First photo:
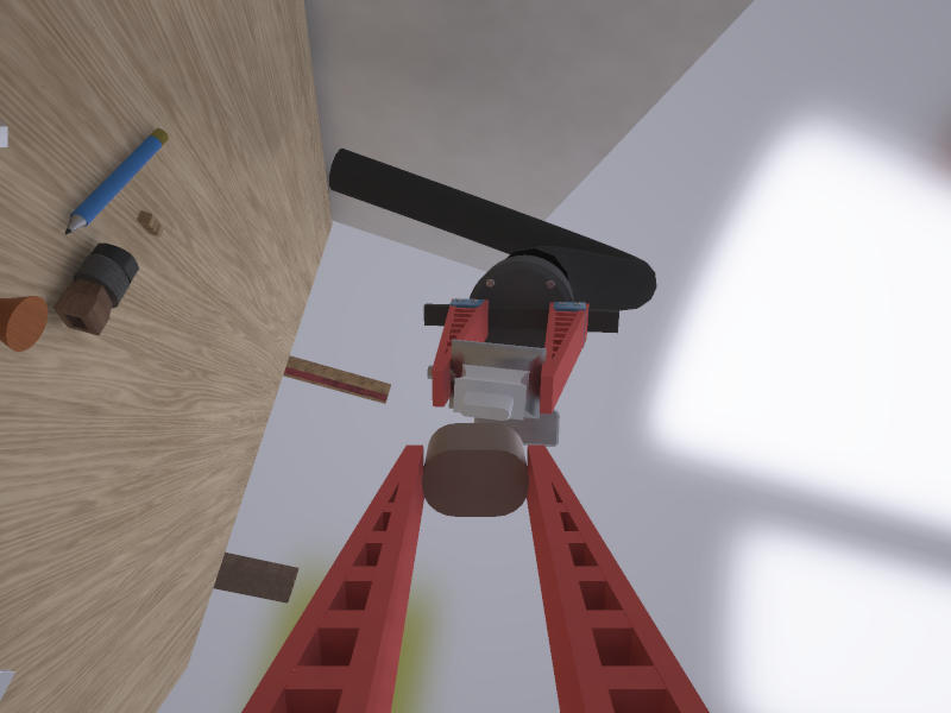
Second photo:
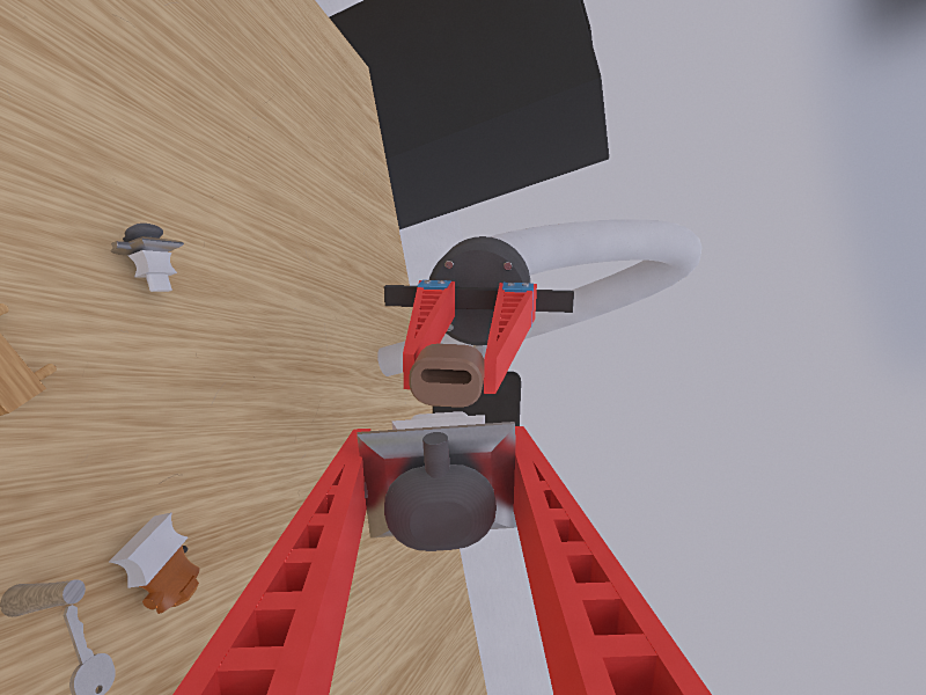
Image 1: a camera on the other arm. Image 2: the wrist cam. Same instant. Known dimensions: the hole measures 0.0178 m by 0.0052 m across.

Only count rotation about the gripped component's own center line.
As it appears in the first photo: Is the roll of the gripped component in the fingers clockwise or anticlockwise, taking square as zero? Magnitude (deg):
Clockwise, 3°
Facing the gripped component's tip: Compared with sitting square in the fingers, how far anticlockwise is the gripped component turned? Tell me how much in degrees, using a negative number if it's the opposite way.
-3
